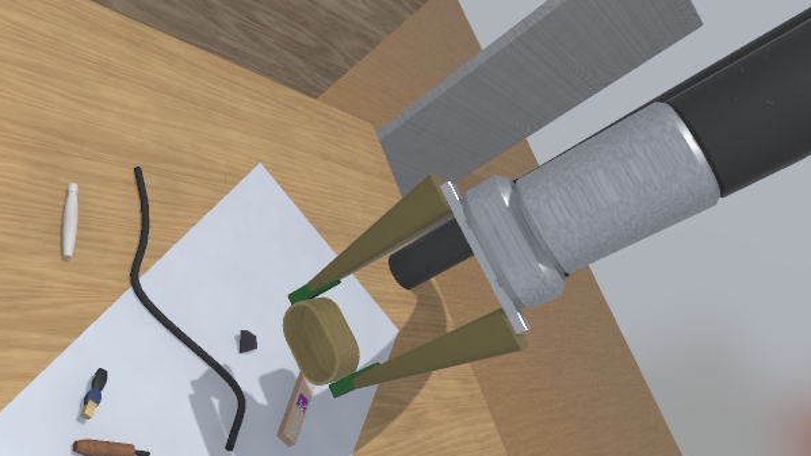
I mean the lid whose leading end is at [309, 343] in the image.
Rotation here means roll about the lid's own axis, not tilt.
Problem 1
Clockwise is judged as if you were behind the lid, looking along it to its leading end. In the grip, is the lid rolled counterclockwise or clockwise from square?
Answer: clockwise
